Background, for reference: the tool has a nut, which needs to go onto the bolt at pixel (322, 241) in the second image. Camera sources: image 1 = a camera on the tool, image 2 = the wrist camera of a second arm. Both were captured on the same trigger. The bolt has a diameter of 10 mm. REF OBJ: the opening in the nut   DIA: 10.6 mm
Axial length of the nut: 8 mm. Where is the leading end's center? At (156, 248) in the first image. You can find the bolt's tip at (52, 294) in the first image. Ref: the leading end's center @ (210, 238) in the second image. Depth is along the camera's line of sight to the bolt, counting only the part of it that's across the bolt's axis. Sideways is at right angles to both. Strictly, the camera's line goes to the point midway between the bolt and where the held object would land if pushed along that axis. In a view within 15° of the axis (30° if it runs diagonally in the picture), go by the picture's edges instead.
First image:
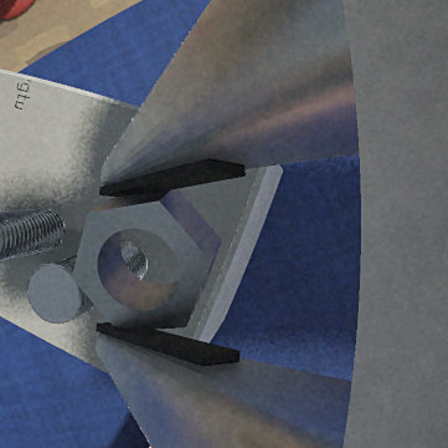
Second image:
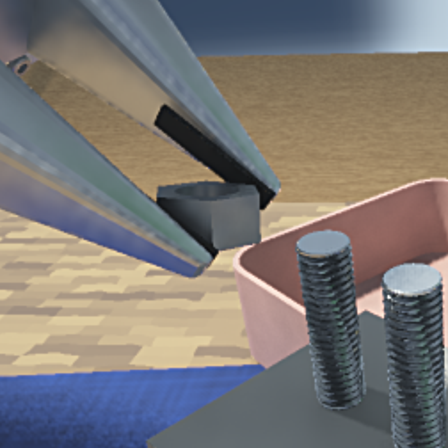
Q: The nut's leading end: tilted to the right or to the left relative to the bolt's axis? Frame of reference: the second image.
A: Left
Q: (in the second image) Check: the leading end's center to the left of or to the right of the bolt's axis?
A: Left
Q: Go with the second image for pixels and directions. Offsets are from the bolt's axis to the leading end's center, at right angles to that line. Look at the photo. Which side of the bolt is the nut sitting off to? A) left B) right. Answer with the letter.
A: A
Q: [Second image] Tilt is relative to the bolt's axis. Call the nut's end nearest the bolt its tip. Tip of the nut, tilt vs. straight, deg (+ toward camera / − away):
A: 10°
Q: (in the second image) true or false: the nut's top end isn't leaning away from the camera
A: false
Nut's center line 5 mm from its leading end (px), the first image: (146, 260)
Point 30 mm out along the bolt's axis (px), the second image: (301, 66)
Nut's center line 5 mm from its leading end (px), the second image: (209, 210)
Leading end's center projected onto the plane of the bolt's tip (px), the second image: (213, 248)
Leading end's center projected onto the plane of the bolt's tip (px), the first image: (160, 247)
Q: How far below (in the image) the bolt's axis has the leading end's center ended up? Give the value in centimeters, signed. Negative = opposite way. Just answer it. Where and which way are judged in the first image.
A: -0.1
